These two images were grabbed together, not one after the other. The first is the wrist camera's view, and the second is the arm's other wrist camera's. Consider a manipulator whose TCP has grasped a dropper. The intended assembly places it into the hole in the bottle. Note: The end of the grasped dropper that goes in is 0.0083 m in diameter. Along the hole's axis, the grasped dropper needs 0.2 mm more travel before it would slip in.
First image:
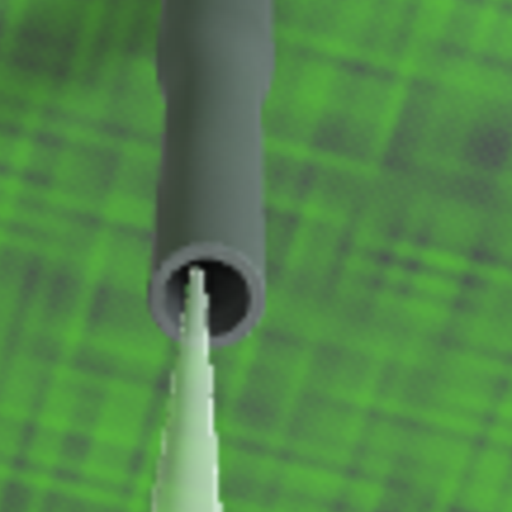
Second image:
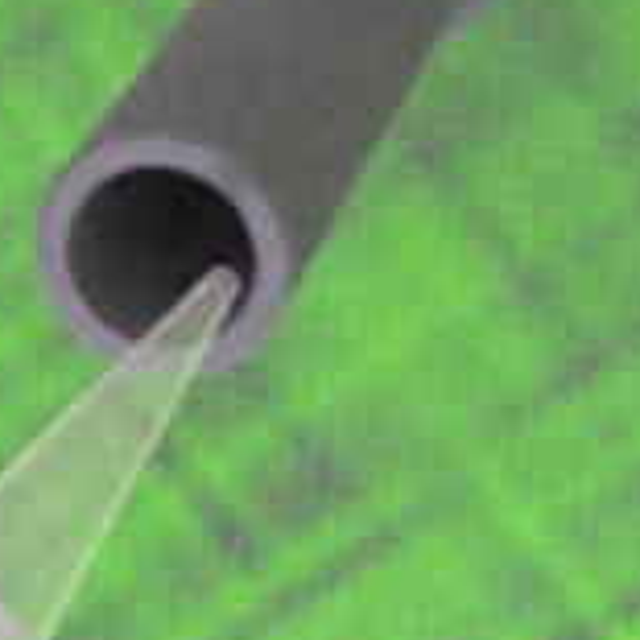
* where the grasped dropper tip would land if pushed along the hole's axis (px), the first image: (196, 272)
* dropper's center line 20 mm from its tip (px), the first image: (192, 370)
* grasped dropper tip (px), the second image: (224, 281)
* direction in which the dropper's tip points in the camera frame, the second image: [0.33, -0.33, 0.88]
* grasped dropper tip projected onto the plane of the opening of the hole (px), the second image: (225, 279)
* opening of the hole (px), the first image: (206, 298)
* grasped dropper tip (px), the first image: (196, 272)
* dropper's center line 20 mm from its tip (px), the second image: (129, 406)
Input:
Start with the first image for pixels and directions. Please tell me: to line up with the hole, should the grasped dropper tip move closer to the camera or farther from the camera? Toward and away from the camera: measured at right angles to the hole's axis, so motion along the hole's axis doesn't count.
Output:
farther
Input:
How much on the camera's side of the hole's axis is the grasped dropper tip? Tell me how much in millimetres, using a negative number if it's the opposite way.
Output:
3.7
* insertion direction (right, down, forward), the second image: [0.30, -0.36, 0.88]
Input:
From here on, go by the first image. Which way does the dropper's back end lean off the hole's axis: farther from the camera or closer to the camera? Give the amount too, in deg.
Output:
2.2 deg farther
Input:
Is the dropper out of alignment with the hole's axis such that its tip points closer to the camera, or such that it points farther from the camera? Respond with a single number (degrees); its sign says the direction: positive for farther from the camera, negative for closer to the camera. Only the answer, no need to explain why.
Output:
-2.2
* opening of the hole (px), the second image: (161, 257)
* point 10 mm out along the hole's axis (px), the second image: (118, 321)
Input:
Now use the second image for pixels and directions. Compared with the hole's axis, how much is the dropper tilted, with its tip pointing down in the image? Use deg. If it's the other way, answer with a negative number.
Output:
1.3
